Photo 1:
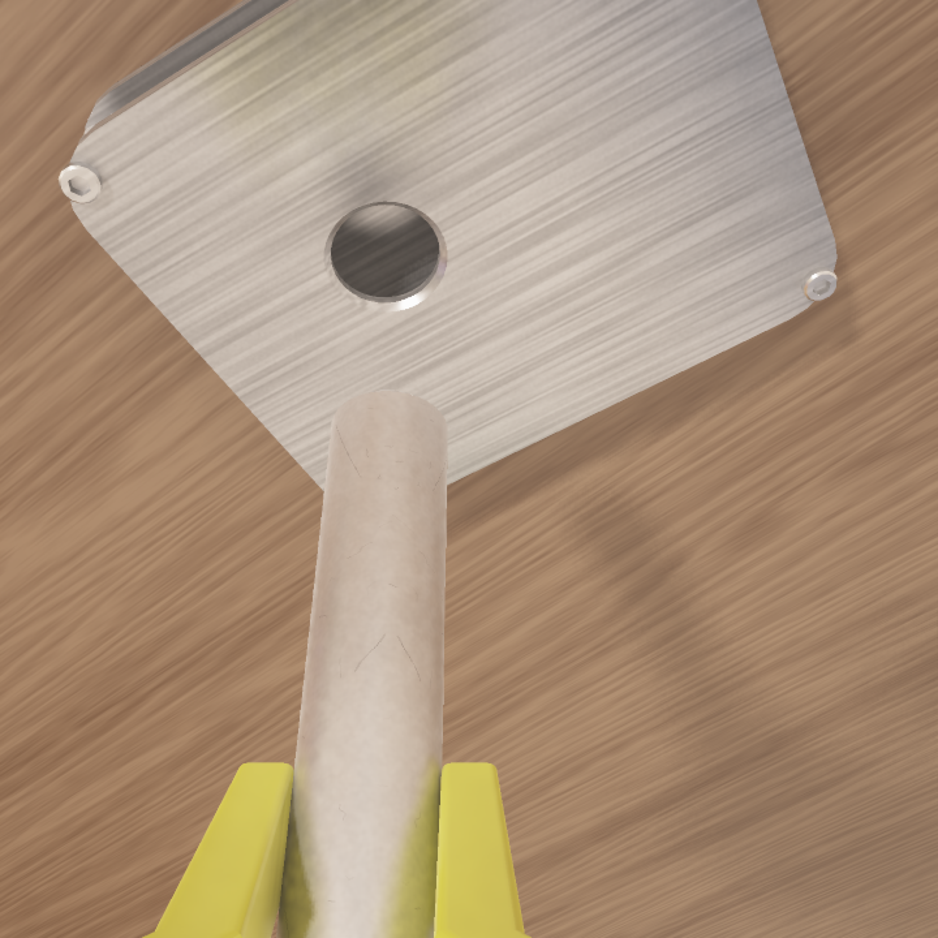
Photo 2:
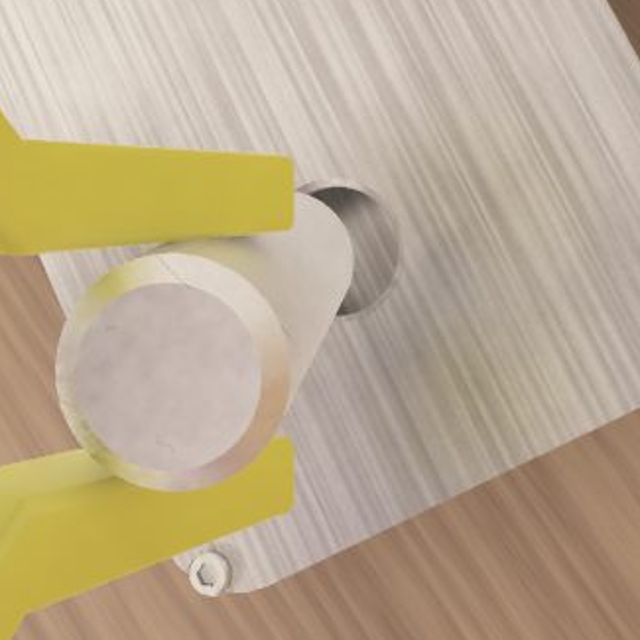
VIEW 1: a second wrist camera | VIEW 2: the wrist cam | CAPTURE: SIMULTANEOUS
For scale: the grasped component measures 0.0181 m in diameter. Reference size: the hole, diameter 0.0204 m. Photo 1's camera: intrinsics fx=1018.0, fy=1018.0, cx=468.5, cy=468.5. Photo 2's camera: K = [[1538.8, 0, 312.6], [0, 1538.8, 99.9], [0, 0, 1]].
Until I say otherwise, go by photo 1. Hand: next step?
Swing the grasped component's back end 7° to the right and 11° nearer to the camera, pivoting on its tip. Shift the grasped component 1.9 mm to the right and 5.1 mm nearer to the camera. Then slide it straight in.
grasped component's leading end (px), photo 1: x=390, y=420
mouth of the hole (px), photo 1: x=386, y=258
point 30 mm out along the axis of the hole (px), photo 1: x=395, y=349
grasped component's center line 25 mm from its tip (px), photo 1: x=382, y=553
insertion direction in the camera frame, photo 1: [-0.11, -0.65, 0.75]
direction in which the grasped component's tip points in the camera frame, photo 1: [0.00, -0.79, 0.61]
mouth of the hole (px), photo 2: x=333, y=250
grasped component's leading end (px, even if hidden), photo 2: x=284, y=259
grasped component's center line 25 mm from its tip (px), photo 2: x=262, y=282
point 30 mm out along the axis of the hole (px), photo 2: x=275, y=246
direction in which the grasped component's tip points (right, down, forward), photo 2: [0.09, 0.00, 1.00]
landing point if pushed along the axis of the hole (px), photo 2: x=364, y=263
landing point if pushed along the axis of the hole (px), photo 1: x=378, y=283
